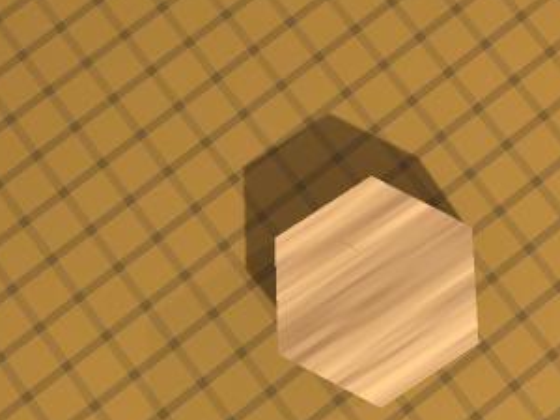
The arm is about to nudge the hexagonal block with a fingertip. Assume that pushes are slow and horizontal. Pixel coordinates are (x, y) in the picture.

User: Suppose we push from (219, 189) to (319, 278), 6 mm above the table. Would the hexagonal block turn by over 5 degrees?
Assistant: Yes.
